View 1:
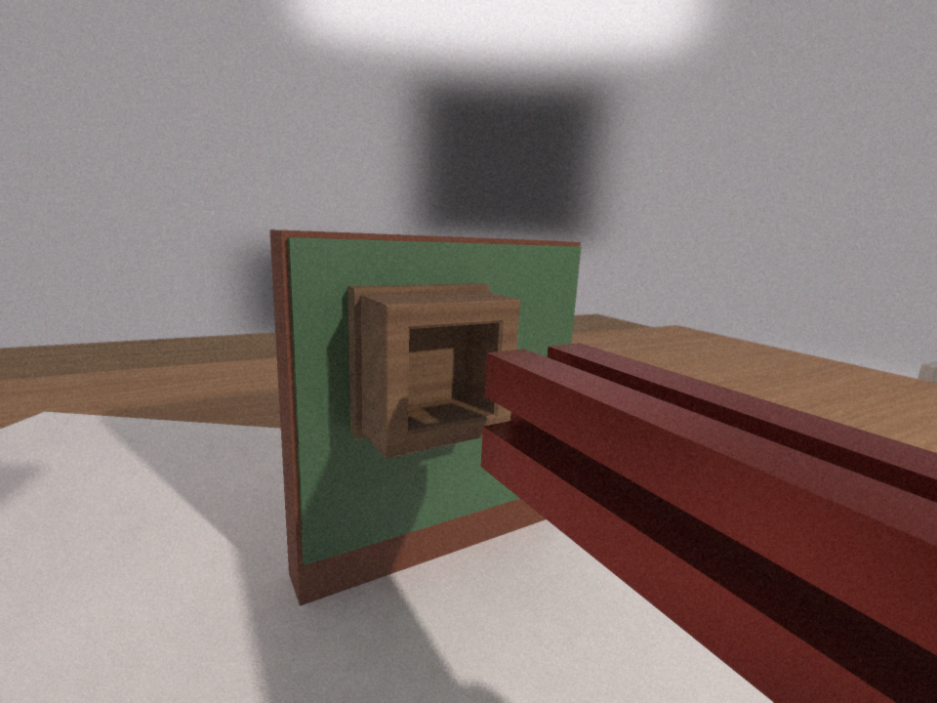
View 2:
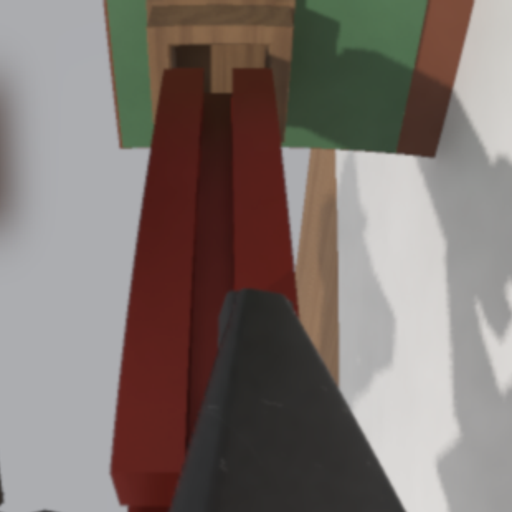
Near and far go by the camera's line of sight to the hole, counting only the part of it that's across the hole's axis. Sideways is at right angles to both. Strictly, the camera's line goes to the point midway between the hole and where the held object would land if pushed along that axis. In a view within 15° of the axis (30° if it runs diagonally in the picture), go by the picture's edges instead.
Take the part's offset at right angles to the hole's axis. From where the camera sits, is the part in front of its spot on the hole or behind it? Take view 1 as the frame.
behind
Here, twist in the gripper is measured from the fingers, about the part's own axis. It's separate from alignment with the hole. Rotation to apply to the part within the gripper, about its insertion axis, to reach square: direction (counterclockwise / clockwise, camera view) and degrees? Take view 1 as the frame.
clockwise, 13°
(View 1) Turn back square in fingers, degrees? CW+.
+13°
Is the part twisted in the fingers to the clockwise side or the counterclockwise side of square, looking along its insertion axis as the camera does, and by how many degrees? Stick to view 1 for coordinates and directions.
the counterclockwise side, 13 degrees
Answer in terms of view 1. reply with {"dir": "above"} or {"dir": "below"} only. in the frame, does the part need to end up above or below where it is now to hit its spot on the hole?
{"dir": "below"}
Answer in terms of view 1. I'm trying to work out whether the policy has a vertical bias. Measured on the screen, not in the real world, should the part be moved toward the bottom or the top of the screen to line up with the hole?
Bottom
